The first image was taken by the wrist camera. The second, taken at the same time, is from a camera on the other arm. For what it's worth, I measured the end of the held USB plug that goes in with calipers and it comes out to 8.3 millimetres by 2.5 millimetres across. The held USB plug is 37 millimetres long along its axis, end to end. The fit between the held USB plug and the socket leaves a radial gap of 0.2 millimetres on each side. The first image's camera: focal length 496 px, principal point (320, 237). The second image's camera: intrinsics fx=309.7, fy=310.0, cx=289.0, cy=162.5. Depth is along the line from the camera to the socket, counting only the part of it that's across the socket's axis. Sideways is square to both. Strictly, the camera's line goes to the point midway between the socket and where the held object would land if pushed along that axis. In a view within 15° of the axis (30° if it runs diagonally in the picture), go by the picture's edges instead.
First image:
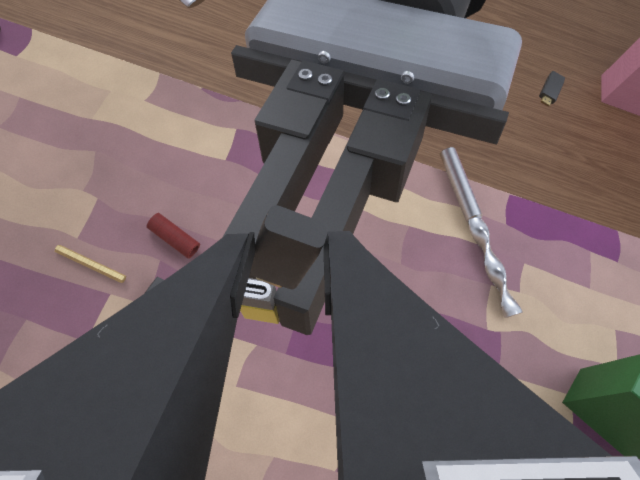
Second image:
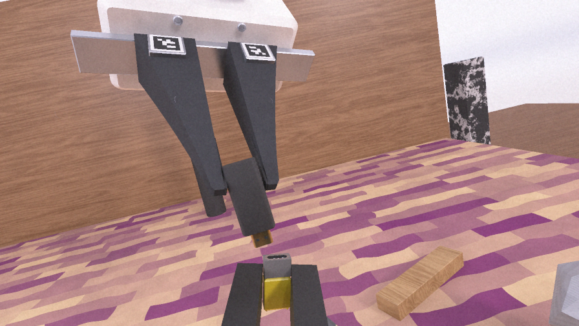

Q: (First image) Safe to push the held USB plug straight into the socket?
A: No. Tilt the held USB plug's rear end 13.7° to the left and 9.7° further from the camera, pivoting on its tip. Twist it 4.8° anticlockwise, as seen from its rear end. Shift the held USB plug 5.5 mm to the left and 2.4 mm further from the camera. Then guide it straight in.
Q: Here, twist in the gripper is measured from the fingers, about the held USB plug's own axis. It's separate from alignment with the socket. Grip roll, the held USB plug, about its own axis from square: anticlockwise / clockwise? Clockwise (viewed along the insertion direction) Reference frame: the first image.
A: clockwise
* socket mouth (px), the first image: (252, 288)
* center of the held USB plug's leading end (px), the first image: (270, 280)
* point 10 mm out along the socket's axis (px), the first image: (246, 275)
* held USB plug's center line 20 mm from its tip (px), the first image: (282, 254)
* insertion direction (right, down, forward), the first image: [0.04, 0.44, 0.90]
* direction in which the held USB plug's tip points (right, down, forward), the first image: [-0.24, 0.38, 0.89]
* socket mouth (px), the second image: (277, 256)
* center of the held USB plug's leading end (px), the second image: (264, 244)
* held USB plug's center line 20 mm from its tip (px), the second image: (250, 201)
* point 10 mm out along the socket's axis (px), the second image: (277, 235)
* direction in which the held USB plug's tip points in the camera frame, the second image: [0.26, 0.94, 0.21]
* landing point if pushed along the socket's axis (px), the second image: (263, 259)
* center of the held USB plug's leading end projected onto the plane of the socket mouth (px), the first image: (273, 288)
